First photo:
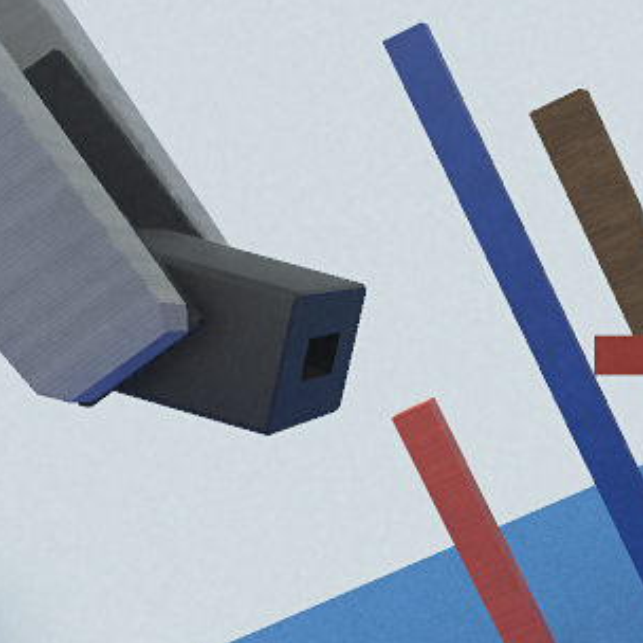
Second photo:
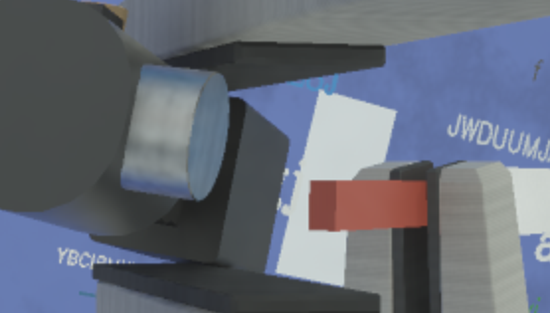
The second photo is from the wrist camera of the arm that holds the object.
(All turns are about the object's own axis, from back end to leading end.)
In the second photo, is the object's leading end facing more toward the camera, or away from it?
Away
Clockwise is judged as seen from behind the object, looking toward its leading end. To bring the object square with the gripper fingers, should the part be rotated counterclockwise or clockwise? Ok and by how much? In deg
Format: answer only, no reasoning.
Counterclockwise, 8 degrees
